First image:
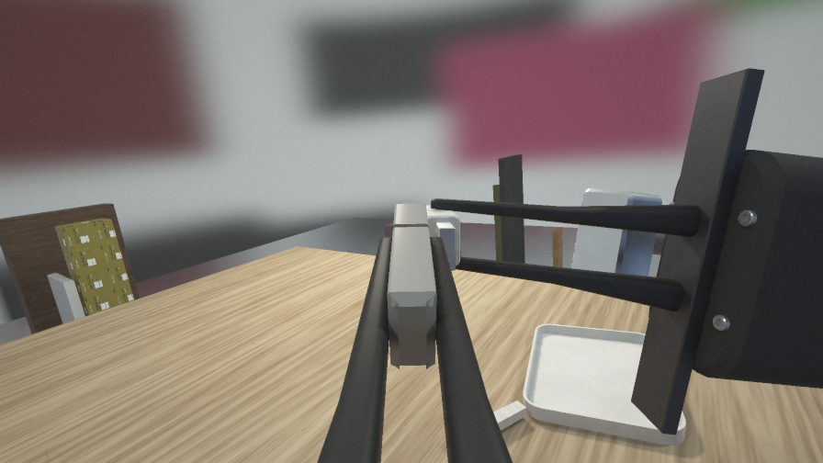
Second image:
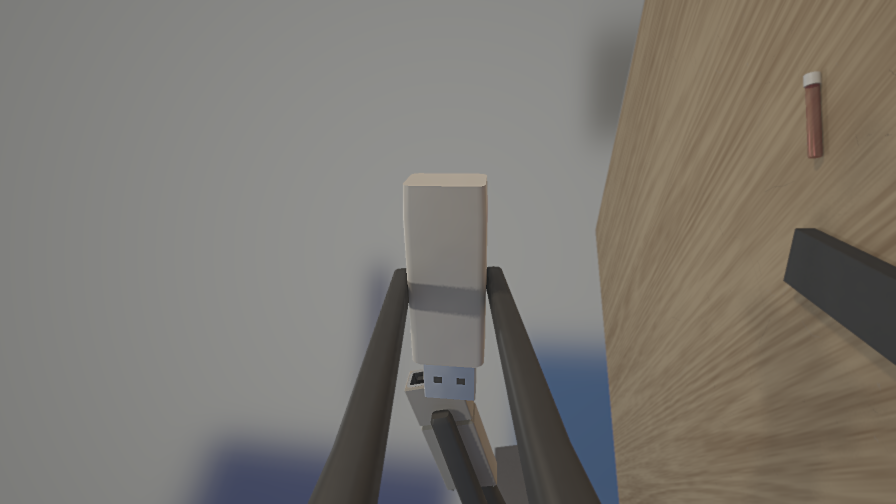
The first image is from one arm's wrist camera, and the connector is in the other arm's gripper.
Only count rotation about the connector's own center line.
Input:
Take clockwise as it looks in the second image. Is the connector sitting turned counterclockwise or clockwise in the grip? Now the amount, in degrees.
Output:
Clockwise, 8 degrees
